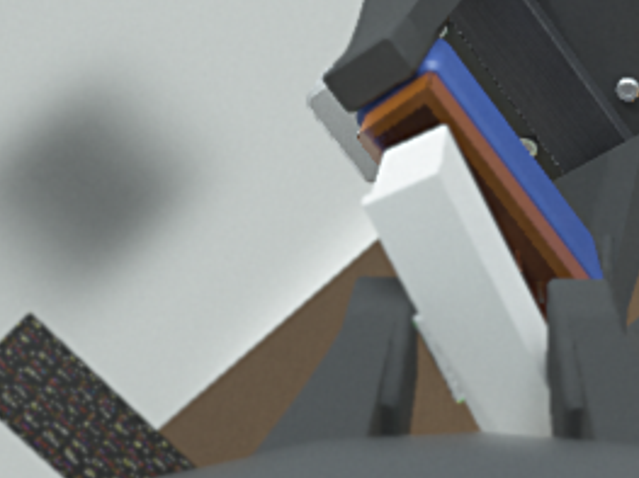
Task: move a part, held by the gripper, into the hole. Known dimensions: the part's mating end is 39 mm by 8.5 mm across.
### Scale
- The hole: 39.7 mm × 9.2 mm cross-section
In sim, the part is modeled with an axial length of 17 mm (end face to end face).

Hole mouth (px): (482, 228)
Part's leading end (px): (480, 266)
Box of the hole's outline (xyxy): [373, 102, 586, 347]
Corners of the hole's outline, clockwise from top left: (373, 139), (425, 102), (586, 314), (535, 347)
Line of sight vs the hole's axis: 26 degrees
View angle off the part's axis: 28 degrees
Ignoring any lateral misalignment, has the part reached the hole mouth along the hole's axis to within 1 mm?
No
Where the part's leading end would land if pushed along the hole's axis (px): (481, 228)
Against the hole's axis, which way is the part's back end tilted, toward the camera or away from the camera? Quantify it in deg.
0 degrees
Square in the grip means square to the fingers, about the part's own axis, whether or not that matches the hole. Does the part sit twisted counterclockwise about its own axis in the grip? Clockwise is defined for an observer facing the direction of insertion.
Yes
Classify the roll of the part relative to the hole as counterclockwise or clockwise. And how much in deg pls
Clockwise, 10 degrees
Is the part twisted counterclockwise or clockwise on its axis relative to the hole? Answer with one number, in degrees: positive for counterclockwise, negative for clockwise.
-10
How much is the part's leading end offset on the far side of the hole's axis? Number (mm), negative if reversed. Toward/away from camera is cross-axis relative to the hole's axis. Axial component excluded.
0.1
